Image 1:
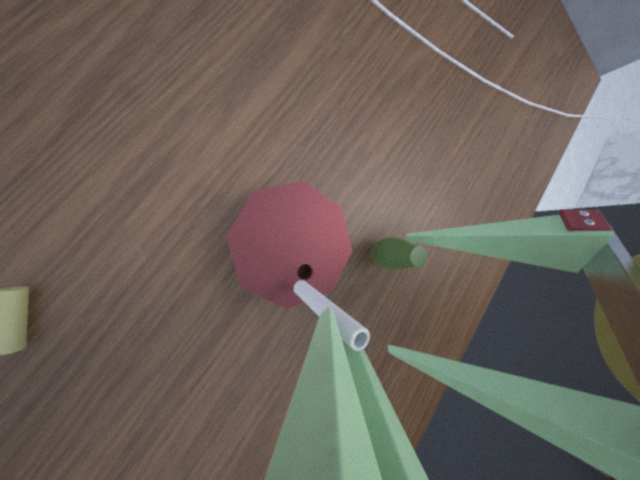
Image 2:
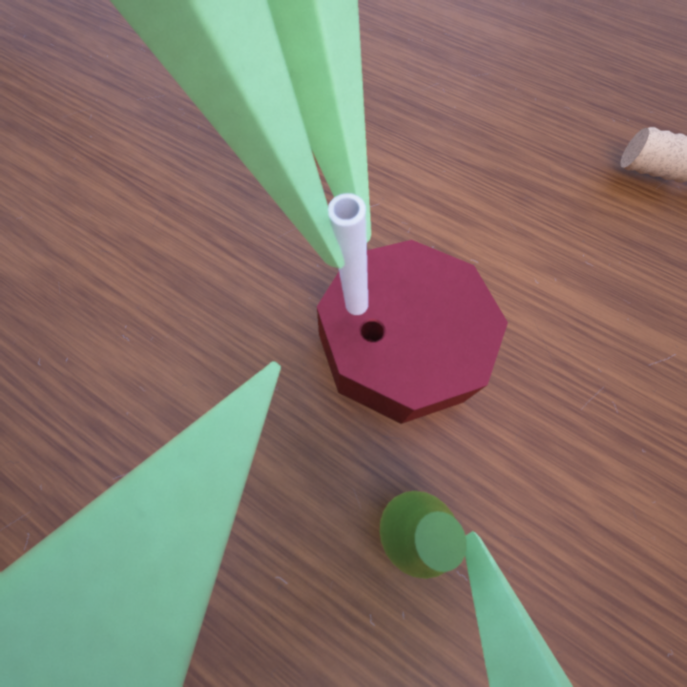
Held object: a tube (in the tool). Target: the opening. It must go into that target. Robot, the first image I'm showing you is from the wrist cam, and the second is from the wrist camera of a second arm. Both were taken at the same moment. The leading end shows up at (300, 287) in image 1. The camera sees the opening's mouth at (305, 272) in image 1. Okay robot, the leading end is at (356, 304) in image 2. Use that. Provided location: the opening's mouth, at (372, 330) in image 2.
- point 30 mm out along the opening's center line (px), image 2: (381, 293)
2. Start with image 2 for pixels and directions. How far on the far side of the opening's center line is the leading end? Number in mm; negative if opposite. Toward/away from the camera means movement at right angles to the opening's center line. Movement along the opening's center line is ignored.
4.4
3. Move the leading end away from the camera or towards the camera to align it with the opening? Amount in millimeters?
4.4 mm towards
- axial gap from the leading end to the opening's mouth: 11.9 mm
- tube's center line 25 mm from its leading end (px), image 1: (318, 303)
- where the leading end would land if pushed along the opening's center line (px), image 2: (354, 318)
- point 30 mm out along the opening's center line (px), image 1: (320, 280)
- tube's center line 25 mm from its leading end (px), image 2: (353, 276)
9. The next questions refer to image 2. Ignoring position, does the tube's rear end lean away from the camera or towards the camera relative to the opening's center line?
towards
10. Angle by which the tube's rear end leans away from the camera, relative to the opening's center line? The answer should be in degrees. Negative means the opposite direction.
-9.4
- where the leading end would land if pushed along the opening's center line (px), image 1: (296, 283)
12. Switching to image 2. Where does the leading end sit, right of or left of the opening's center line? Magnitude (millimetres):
8.8 mm left
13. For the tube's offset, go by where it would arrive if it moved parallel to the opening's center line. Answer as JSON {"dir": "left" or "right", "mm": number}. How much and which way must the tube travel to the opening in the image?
{"dir": "right", "mm": 8.8}
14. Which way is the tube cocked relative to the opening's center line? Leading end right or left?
right
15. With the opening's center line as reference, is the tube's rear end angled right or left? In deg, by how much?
4.9° left
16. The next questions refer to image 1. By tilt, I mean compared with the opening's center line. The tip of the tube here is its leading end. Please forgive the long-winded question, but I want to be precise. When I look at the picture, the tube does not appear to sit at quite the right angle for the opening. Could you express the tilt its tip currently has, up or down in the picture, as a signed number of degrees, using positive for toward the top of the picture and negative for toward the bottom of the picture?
+7.1°
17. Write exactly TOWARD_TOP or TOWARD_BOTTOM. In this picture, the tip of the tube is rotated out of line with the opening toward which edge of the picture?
TOWARD_TOP
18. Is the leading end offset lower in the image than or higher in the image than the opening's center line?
lower
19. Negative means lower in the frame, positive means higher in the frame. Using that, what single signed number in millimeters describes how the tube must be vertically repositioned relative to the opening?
+7.4 mm
